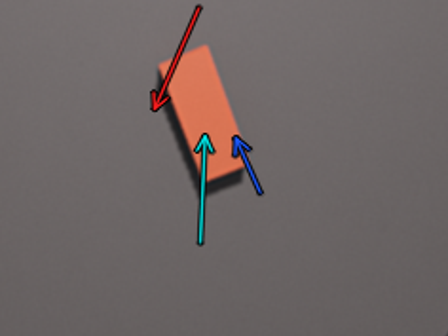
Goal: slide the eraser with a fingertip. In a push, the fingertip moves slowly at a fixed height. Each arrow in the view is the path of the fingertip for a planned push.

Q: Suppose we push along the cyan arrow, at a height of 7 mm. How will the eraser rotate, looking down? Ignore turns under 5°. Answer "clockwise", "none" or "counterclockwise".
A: none
